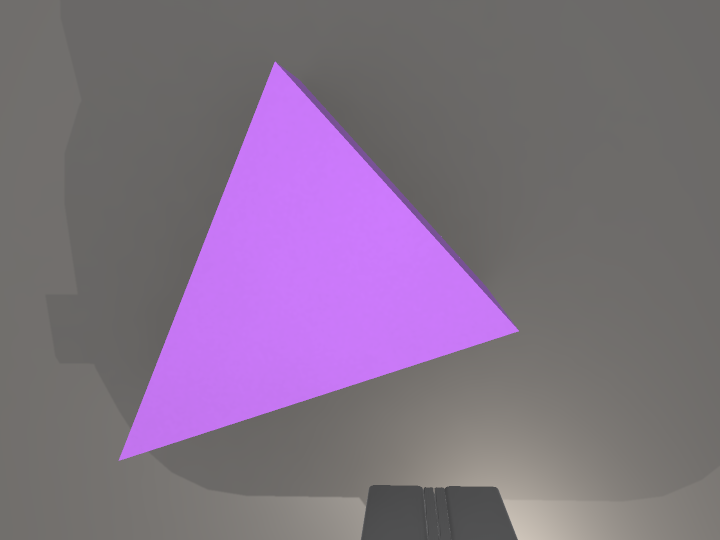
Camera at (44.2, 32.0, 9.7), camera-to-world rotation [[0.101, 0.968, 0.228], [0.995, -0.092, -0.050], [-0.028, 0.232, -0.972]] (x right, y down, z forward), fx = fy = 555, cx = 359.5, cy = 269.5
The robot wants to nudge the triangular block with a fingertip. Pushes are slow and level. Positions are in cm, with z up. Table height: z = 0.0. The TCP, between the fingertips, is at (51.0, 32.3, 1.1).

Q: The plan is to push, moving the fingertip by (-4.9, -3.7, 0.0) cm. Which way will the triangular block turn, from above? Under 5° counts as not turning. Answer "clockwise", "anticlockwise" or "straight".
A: clockwise
